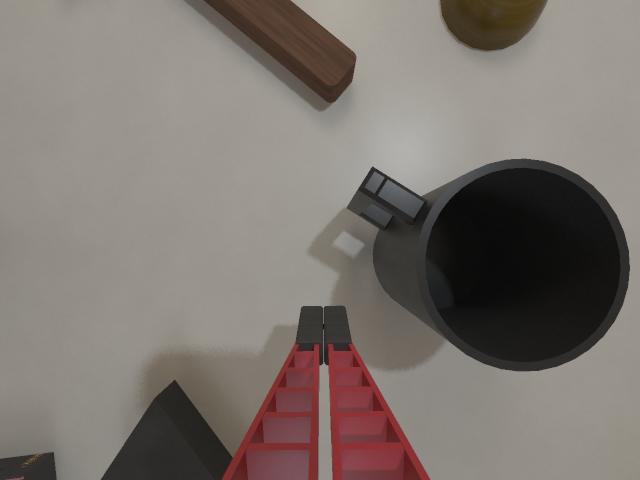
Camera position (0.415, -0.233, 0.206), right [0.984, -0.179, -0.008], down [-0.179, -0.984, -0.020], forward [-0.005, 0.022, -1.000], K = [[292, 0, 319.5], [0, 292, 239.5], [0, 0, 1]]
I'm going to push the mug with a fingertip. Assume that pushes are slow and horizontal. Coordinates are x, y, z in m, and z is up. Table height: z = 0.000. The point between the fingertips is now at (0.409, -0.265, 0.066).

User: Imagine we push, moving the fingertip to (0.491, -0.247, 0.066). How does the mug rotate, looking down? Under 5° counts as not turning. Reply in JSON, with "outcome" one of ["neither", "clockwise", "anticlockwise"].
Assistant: {"outcome": "neither"}

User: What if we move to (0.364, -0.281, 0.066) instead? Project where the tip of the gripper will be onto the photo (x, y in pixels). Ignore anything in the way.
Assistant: (236, 365)

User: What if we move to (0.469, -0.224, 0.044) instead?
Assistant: (415, 213)

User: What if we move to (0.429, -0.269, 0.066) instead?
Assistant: (366, 316)

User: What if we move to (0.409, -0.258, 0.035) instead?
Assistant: (320, 290)
